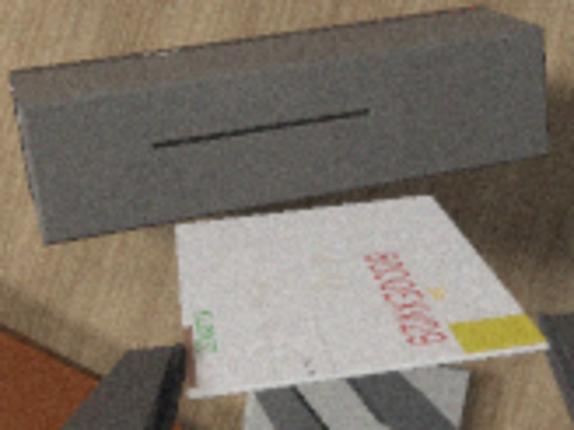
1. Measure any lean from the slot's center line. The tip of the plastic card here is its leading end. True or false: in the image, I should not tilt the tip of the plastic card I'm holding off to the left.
False
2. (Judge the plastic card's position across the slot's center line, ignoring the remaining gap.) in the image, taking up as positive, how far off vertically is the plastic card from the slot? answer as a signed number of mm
-6.4 mm
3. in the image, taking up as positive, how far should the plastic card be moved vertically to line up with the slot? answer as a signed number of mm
+6.4 mm
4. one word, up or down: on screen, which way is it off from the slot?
down
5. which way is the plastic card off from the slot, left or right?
left
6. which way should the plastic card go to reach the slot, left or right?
right
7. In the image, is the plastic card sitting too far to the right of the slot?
No
